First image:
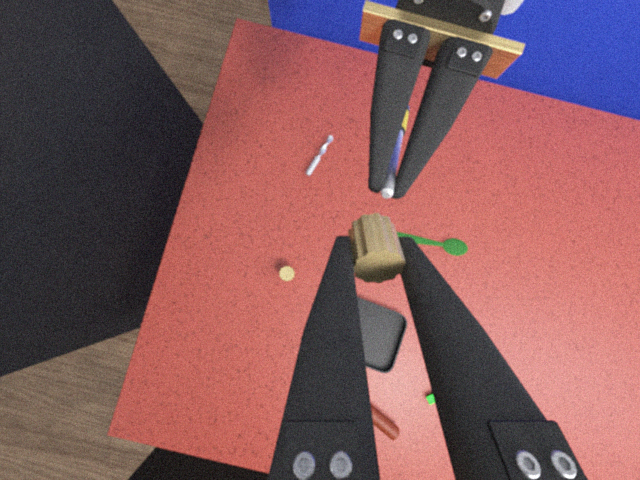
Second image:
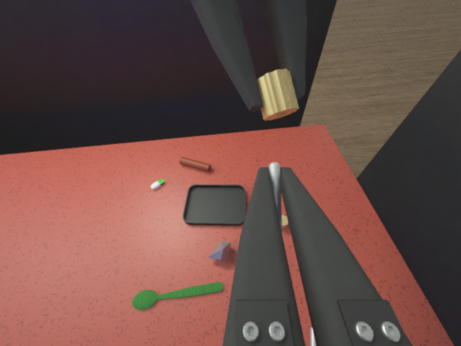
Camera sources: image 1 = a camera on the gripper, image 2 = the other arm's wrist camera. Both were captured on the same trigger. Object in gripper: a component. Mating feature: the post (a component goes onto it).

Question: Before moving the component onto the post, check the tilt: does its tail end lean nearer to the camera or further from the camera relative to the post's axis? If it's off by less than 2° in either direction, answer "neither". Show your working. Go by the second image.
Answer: Leading end at [280, 114]
20 mm back along its center line: [272, 83]
If it were straight, that would be at [279, 84]
The difference has a component of 3.5 px nearer to the camera
At about 0.86 px/mm, that's 3.5 / 0.86 = 4.1 mm
Its tail end leans asin(4.1 / 20) = 12° that way, so its leading end points further from the camera
=> Nearer
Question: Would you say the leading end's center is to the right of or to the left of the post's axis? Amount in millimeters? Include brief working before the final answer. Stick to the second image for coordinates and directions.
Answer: Leading end at [280, 114], post at [274, 162]
Gap along the axis ≈ 30.7 mm
Pushed straight on, it lands at [282, 162]
Its miss has a component of 7.6 px to the right
Scale that way ≈ 1.66 px/mm
Offset = 7.6 / 1.66 = 4.6 mm
=> Right, 4.6 mm
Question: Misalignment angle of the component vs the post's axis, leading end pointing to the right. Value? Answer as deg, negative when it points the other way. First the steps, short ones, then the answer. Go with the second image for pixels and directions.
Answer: Leading end at [280, 114]
20 mm back along its center line: [272, 83]
If it were straight, that would be at [279, 84]
The difference has a component of 7.1 px to the left
At about 1.63 px/mm, that's 7.1 / 1.63 = 4.4 mm
Its tail end leans asin(4.4 / 20) = 13° that way, so its leading end points to the right
=> +13
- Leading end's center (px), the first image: [371, 230]
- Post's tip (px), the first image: [386, 195]
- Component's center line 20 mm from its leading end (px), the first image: [377, 262]
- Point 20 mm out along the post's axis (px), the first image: [381, 220]
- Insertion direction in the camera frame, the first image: [0.28, -0.74, 0.61]
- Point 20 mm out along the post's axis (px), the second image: [273, 131]
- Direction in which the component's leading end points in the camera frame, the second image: [0.26, 0.96, 0.04]
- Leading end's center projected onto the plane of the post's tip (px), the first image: [379, 190]
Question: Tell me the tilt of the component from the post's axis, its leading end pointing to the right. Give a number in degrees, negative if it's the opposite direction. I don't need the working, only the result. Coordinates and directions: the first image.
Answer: -16
